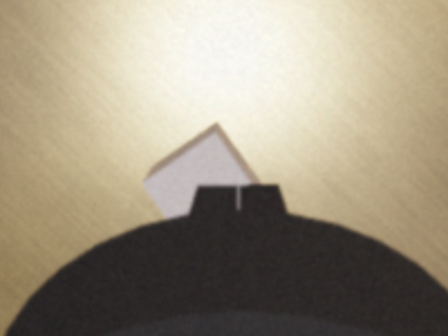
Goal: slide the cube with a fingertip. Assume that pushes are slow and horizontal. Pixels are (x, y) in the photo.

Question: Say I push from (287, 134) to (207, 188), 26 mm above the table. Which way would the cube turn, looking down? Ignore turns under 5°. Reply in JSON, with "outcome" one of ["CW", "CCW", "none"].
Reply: {"outcome": "none"}
